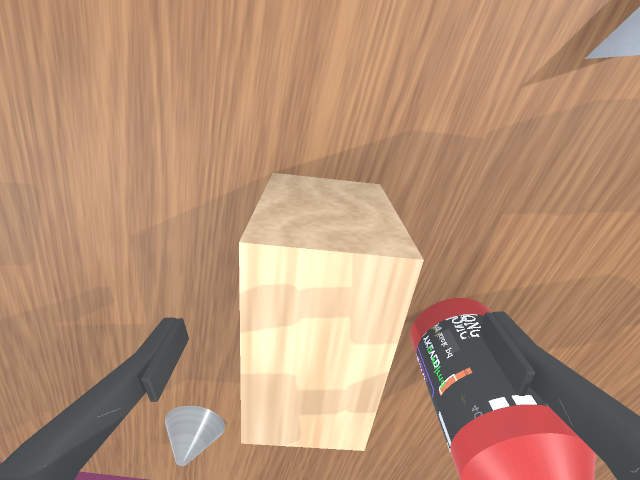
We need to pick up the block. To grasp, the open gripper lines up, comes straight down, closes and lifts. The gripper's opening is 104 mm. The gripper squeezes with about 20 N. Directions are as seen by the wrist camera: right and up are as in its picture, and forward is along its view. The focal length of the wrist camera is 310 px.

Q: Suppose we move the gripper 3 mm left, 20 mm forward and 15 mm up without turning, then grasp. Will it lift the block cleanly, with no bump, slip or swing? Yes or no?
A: Yes
